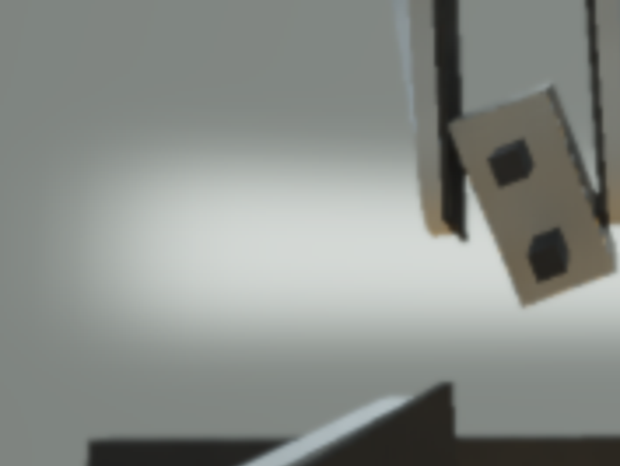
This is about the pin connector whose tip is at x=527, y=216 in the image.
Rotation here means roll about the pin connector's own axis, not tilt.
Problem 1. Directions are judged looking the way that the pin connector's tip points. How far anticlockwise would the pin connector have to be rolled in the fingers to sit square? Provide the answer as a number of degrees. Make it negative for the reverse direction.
17.2
